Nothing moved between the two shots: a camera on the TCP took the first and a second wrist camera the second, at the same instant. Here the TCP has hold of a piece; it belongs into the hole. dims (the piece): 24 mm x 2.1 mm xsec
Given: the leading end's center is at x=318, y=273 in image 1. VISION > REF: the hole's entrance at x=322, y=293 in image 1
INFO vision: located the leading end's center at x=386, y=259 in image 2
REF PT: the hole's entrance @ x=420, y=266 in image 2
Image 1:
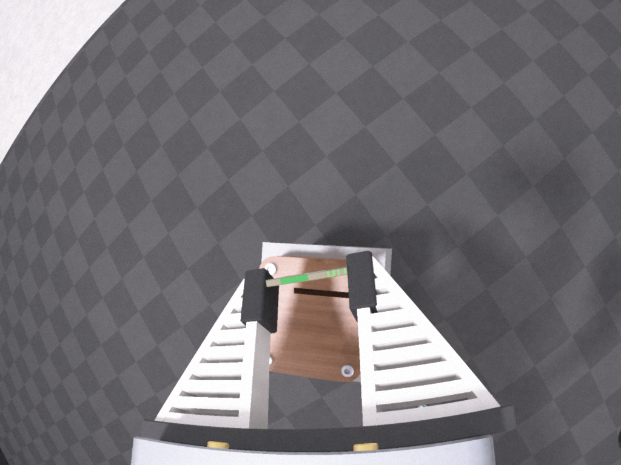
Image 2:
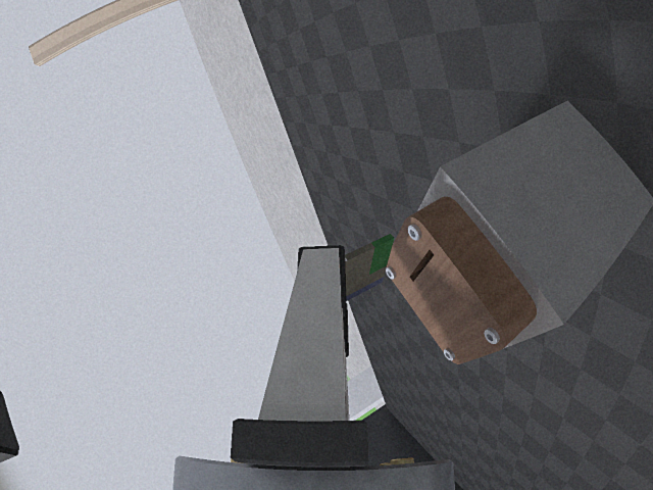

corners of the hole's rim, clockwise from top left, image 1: x=293, y=287, x=353, y=292, x=352, y=298, x=293, y=293
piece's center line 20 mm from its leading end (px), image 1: x=311, y=275
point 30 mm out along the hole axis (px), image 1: x=301, y=304
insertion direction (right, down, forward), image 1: [0.26, 0.04, 0.97]
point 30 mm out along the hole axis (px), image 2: x=346, y=314
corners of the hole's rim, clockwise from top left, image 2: x=429, y=249, x=434, y=255, x=413, y=282, x=409, y=276
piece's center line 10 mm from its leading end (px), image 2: x=361, y=271
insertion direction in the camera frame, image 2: [0.84, -0.47, 0.27]
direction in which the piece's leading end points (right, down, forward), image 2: [0.85, -0.38, 0.36]
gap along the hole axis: 8.5 mm
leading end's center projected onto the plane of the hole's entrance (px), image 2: x=405, y=247
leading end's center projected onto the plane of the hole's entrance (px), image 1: x=323, y=272
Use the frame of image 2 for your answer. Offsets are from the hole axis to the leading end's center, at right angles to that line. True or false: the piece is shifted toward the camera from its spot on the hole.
False
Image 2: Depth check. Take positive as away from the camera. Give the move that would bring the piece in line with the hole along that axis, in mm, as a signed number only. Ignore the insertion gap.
-1.7
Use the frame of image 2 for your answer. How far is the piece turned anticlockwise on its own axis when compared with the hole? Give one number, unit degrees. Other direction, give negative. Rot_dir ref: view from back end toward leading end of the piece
+13
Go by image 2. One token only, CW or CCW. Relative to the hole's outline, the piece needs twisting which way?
CW
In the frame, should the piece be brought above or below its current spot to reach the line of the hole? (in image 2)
Below
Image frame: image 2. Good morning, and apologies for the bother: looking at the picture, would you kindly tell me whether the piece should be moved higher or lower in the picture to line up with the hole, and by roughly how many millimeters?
Lower, by 8.3 mm
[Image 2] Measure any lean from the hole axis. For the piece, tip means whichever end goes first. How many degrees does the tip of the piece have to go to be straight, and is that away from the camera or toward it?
6°, toward the camera
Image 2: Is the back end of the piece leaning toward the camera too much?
Yes
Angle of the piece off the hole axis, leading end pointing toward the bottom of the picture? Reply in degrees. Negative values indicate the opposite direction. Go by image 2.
+4
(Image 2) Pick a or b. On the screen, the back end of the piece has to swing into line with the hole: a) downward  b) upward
a
